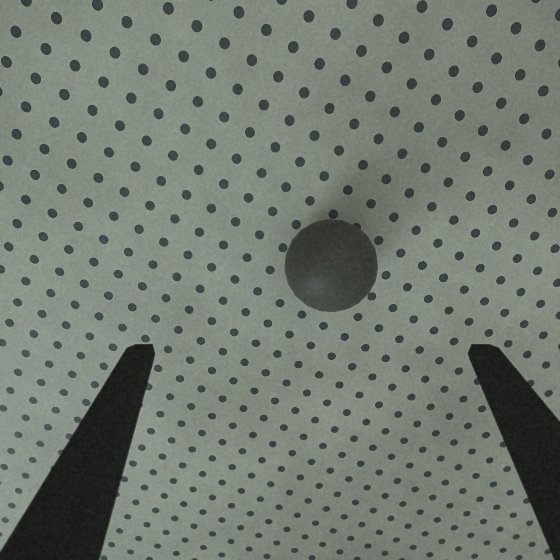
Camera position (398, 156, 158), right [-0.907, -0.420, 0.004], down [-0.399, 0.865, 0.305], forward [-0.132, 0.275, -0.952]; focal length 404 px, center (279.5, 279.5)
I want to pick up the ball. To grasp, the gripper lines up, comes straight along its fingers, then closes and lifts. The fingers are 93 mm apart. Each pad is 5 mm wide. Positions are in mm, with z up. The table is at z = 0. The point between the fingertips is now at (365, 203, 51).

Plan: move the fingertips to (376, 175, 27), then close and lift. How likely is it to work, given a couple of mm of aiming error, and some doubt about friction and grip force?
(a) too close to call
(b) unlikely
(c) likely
b
